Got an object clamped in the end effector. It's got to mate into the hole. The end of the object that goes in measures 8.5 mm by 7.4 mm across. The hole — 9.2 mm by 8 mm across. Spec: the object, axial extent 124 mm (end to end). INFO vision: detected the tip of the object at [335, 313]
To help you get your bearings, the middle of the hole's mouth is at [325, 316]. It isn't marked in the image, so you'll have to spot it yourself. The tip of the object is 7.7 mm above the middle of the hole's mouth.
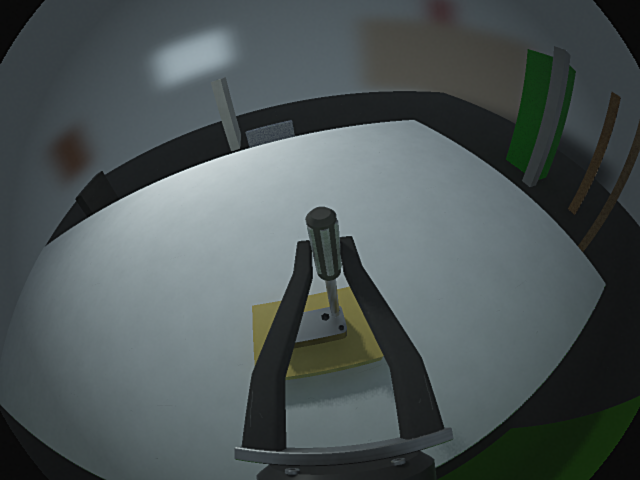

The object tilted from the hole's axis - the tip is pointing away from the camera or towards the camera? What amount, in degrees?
Towards, 1°
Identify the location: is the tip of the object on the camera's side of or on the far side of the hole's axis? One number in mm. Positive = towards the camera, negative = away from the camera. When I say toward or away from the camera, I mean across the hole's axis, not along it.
2
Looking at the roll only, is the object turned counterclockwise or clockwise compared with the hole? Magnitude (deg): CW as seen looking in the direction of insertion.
Unclear from this view: probably between 12° clockwise and 19° counterclockwise. I'd look again from closer, or from another side.
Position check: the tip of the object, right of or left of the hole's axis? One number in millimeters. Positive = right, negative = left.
10
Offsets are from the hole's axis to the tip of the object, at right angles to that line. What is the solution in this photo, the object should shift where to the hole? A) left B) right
A
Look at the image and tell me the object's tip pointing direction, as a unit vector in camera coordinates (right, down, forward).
[0.12, 0.70, 0.70]
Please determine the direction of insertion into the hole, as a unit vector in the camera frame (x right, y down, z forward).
[0.11, 0.69, 0.72]
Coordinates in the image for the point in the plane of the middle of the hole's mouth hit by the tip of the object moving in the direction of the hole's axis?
[335, 316]
